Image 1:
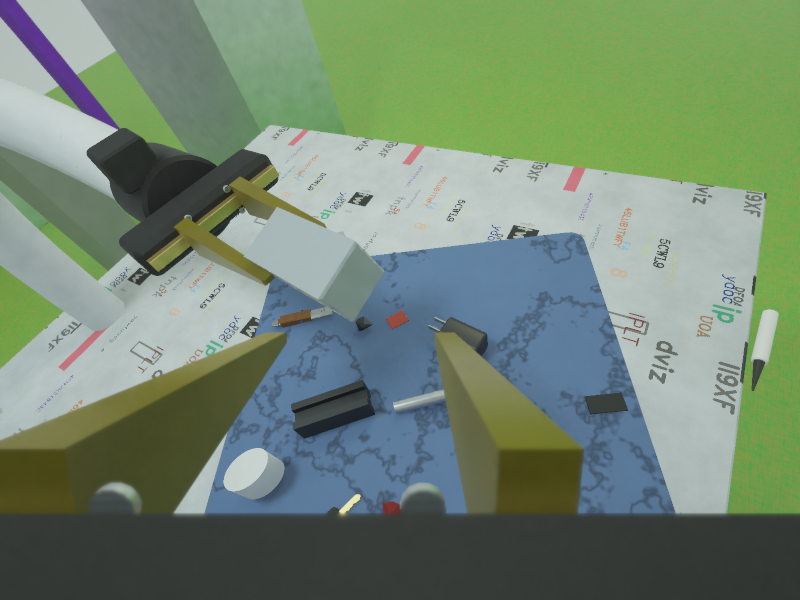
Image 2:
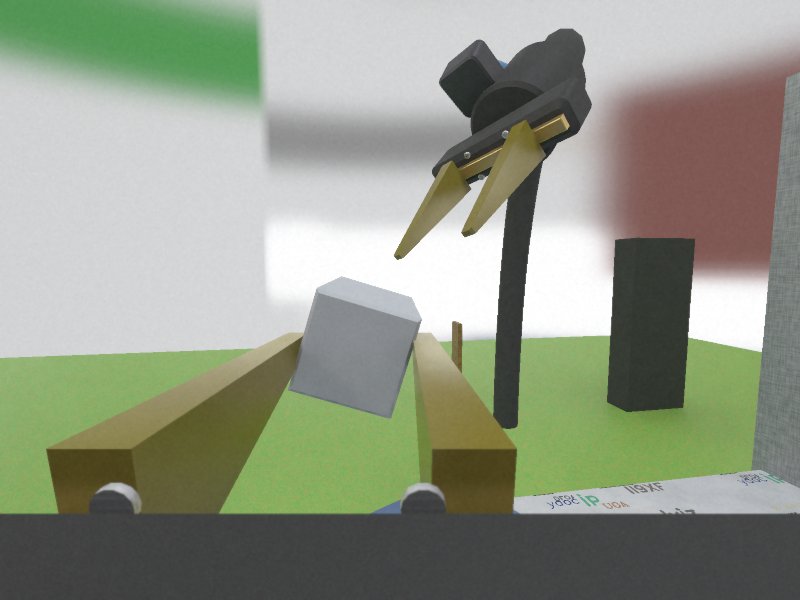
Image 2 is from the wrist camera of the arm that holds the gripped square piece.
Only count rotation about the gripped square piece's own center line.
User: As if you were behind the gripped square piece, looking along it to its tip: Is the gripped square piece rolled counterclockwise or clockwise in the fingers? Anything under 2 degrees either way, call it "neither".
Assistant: Clockwise

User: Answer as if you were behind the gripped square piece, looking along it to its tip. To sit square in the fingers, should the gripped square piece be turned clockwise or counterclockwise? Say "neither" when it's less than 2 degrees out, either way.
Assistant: Counterclockwise

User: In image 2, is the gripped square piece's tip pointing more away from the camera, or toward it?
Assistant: Away

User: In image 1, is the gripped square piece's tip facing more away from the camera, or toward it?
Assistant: Toward

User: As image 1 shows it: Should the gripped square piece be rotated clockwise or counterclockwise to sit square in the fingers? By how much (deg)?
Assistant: Clockwise, 17 degrees
